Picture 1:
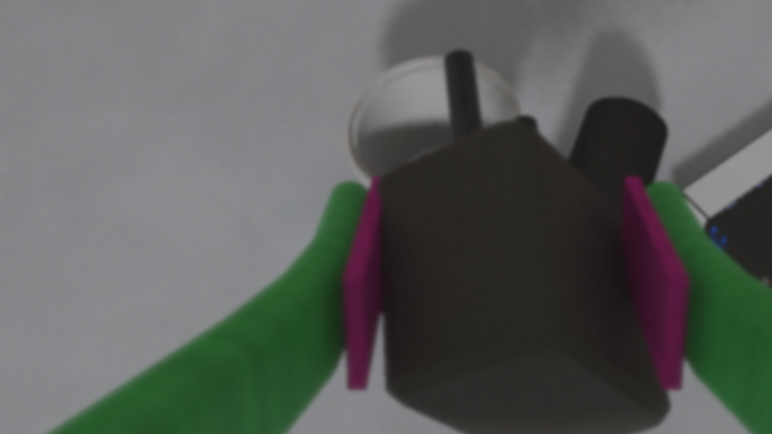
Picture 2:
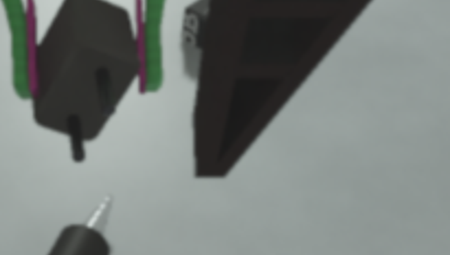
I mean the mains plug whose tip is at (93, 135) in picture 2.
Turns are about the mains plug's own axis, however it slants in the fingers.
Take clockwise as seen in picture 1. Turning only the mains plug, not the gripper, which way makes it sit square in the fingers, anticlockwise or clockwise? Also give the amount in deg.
Clockwise, 31°

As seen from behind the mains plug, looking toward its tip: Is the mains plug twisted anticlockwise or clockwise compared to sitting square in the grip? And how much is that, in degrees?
Anticlockwise, 31°

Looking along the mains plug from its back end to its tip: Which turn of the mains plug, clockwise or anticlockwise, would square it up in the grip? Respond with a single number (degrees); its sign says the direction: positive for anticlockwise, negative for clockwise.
-31

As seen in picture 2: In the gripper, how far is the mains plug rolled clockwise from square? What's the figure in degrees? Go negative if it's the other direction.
31

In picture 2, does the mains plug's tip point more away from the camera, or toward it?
Toward

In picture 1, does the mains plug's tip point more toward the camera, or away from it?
Away
